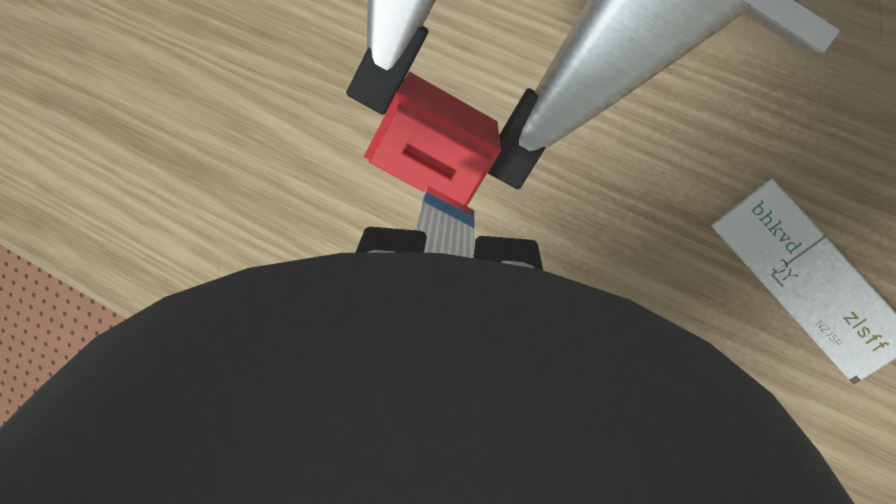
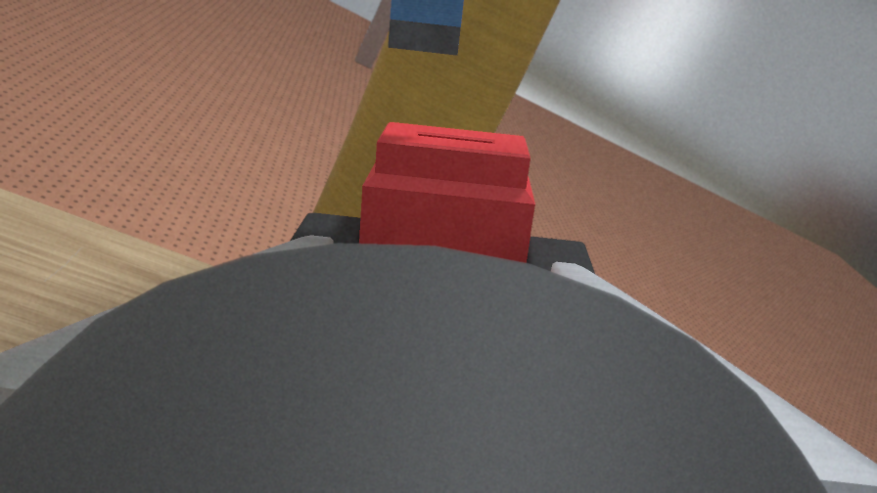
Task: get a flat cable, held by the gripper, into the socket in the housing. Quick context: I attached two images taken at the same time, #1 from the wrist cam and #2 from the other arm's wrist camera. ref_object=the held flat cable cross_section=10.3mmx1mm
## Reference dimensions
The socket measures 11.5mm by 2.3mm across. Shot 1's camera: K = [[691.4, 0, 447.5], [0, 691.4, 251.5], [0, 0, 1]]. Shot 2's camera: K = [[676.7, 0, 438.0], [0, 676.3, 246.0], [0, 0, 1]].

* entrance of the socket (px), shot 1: (429, 162)
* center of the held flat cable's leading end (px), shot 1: (450, 200)
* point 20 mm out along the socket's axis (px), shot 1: (422, 192)
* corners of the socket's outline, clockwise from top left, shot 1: (407, 144), (456, 171), (451, 180), (402, 153)
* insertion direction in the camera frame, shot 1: [0.04, -0.39, 0.92]
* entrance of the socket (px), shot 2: (455, 137)
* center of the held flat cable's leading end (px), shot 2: (422, 51)
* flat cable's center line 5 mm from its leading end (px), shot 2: (426, 15)
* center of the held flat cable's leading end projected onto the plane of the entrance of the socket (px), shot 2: (416, 131)
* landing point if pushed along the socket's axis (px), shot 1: (452, 181)
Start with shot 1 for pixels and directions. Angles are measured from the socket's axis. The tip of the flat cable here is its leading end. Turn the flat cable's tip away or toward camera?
toward
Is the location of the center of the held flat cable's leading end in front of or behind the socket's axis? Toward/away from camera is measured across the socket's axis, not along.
behind
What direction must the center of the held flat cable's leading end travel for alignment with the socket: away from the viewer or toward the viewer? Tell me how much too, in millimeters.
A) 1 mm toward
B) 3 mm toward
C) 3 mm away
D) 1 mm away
B
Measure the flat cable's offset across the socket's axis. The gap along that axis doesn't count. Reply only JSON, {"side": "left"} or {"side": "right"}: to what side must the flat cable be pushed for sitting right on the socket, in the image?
{"side": "left"}
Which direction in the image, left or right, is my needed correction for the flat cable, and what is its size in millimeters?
Left, 5 mm
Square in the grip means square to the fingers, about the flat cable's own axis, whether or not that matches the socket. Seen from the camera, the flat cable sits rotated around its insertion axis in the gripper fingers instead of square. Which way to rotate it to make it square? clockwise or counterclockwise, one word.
counterclockwise
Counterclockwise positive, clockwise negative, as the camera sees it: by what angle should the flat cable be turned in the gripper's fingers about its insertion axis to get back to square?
24°
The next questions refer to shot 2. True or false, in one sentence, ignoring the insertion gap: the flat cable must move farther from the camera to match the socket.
False, it must not move farther from the camera.
